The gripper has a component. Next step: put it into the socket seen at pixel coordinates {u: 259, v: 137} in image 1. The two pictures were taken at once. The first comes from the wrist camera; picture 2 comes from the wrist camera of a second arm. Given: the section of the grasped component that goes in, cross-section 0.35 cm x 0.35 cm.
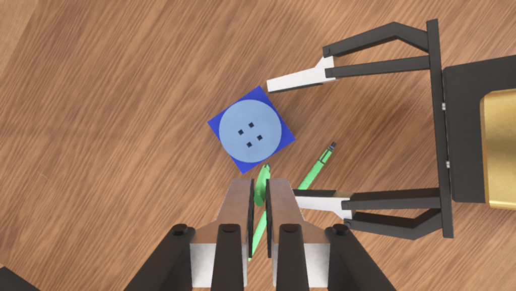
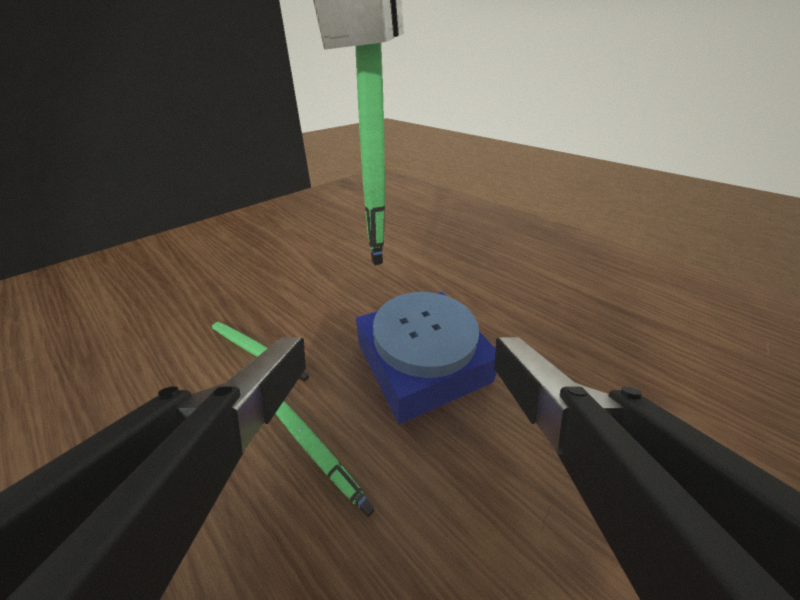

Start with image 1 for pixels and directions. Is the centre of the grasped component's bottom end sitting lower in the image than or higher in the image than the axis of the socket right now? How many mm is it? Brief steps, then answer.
Tip at (267, 165), socket at (259, 137)
Gap along the axis ≈ 46.7 mm
Pushed straight in, it lands at (269, 155)
Its miss has a component of 17.3 px toward the bottom of the picture
Scale that way ≈ 1.13 px/mm
Offset = 17.3 / 1.13 = 15.3 mm
Answer: 15.3 mm lower

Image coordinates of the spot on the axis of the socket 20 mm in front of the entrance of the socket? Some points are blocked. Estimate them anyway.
(257, 140)

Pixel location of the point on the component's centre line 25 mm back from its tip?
(265, 173)

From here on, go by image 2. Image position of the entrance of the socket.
(413, 334)

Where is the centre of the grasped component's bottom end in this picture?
(377, 262)

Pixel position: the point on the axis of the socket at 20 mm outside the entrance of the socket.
(415, 304)

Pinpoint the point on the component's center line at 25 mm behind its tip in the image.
(374, 200)

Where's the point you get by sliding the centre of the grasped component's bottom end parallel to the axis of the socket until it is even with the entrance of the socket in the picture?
(380, 344)
